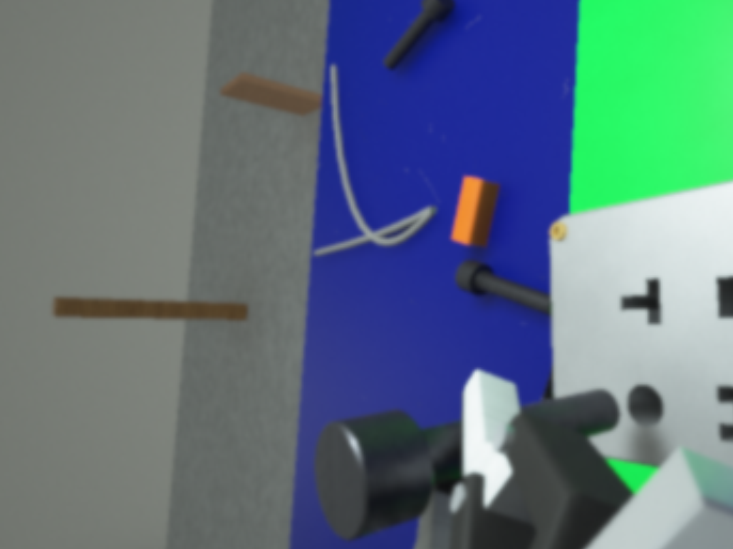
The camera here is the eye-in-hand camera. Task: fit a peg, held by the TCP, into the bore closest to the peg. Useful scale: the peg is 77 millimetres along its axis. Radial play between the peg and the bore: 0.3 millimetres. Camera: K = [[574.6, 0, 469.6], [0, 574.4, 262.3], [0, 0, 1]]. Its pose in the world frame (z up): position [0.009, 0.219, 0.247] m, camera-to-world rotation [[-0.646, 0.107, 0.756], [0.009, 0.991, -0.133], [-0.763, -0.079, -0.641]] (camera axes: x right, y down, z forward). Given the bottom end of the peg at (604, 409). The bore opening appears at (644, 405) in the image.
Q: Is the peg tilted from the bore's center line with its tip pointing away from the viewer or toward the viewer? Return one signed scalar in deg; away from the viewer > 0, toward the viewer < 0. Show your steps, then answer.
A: If it were straight, the peg would be seen about 37° from end-on
It's seen about 40° from end-on
Its tail end leans 40 - 37 = 3° away from the viewer, so its tip points toward the viewer
Answer: -3
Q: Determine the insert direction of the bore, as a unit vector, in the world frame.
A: [0.00, 0.00, -1.00]
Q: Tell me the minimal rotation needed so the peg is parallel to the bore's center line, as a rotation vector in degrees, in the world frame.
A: [5, -2, 0]
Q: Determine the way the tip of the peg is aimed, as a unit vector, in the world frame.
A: [-0.03, -0.08, -1.00]
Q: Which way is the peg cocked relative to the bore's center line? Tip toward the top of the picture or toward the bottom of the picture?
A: Up
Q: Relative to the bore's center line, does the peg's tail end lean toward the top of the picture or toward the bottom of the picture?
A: Down
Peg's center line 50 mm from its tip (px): (456, 448)
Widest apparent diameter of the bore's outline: 44 px
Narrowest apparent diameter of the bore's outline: 36 px
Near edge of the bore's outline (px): (663, 403)
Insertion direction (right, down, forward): [0.76, 0.08, 0.64]
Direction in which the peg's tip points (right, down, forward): [0.78, -0.01, 0.63]
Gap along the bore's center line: 16.2 mm
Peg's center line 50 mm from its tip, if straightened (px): (459, 429)
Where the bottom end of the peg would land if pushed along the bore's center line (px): (639, 404)
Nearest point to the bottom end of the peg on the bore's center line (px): (609, 410)
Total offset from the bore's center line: 1.7 mm
